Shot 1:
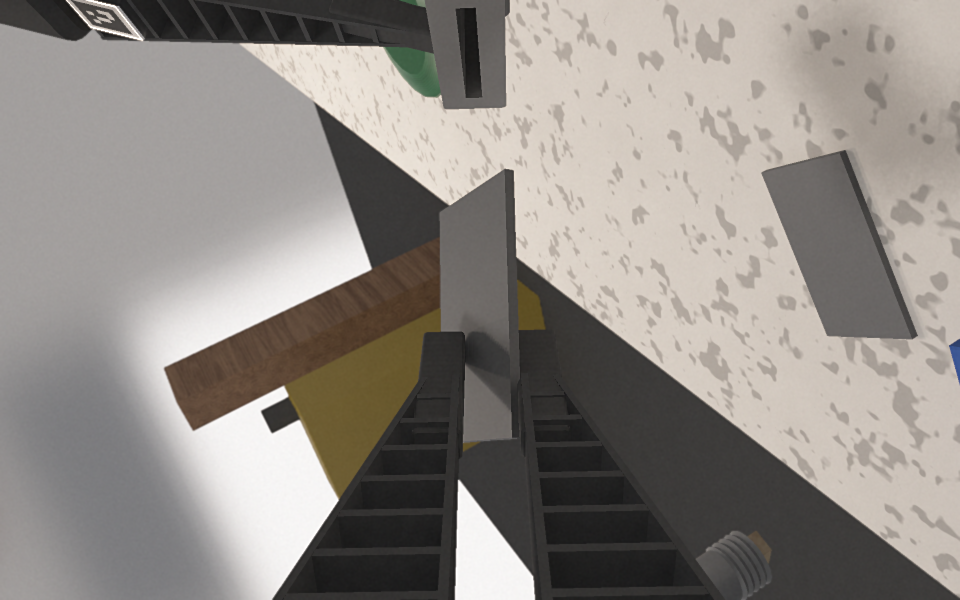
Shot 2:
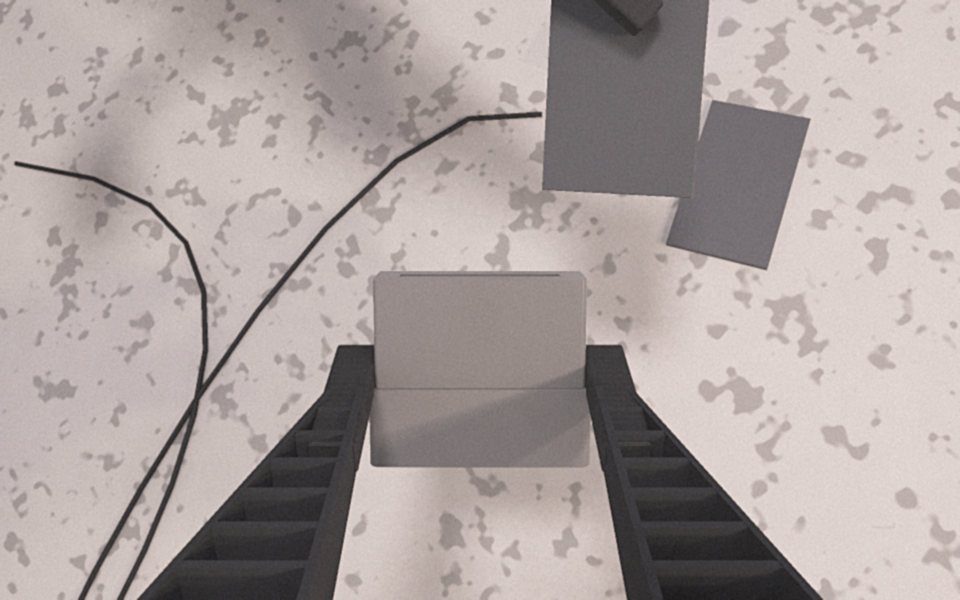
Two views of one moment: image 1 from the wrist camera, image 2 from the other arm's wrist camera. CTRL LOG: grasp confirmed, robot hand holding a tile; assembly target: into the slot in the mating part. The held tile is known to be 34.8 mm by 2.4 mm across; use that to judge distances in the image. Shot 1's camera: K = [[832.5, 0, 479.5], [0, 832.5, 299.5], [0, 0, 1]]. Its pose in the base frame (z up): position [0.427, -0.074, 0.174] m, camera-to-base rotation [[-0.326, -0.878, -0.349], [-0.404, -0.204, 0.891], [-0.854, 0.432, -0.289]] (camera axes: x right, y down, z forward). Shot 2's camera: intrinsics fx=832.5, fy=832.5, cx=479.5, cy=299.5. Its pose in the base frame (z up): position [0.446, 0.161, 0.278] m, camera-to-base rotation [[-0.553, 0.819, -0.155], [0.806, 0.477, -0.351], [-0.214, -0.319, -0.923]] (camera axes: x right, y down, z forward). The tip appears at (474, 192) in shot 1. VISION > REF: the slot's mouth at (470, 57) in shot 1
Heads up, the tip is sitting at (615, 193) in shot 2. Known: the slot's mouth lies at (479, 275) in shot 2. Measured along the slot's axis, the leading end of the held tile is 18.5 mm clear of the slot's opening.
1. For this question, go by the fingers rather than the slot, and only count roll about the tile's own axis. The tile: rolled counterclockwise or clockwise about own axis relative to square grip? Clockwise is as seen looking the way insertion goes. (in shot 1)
clockwise
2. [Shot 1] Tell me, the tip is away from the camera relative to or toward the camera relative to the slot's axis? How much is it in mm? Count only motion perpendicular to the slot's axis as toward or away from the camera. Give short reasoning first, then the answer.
Shot 1: tip at (474, 192), slot at (470, 57)
Shot 2: tip at (615, 193), slot at (479, 275)
Let g be the gap along the axis, d the offset away from shot 1's camera, and s the offset to the right in shot 1
s ≈ 0.4 mm
In shot 1 it looks 30.9 mm out along the axis: 0.87 g + 0.49 d = 30.9
In shot 2 it looks 30.2 mm across the axis (right is positive): 1.0 d + 0.04 s = 30.2
Solving: g = 18.5 mm, d = 30.2 mm
Answer: away, 30.2 mm
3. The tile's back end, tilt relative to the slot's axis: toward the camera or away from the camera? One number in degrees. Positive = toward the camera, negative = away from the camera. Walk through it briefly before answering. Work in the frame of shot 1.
If it were straight, the tile would be seen about 69° from end-on
It's seen about 71° from end-on
Its back end leans 71 - 69 = 2° away from the camera, so its tip points toward the camera
Answer: -2
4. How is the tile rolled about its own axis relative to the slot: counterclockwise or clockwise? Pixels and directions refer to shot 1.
clockwise
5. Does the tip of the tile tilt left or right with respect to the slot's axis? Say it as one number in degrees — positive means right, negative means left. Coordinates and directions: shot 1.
0
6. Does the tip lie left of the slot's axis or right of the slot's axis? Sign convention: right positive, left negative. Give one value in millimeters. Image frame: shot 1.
0.4
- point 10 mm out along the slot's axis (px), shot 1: (470, 101)
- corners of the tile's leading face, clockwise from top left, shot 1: (439, 211), (504, 168), (513, 169), (447, 212)
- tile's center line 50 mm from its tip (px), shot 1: (478, 402)
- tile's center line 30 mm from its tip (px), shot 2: (623, 54)
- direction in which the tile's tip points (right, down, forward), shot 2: [-0.04, 0.99, 0.17]
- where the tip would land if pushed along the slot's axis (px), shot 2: (612, 275)
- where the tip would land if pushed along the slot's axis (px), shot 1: (472, 120)
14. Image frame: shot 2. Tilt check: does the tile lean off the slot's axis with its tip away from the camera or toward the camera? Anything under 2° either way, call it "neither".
neither
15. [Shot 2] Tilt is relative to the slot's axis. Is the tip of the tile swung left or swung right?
It's swung left.
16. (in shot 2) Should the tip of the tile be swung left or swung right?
It should be swung right.
